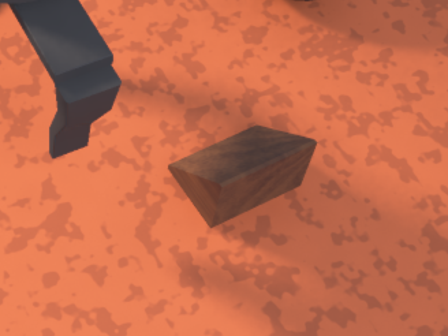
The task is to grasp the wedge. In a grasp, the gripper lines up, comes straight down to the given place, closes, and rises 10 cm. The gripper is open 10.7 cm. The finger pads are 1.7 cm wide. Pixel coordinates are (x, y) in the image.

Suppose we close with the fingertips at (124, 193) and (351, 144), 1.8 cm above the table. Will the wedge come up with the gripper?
Yes
